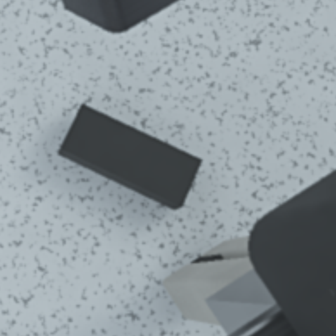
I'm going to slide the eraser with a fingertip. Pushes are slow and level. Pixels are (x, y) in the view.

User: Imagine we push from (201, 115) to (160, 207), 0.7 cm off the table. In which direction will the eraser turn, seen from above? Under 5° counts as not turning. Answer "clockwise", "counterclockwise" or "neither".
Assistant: clockwise

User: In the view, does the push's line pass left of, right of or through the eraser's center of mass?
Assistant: Right of it
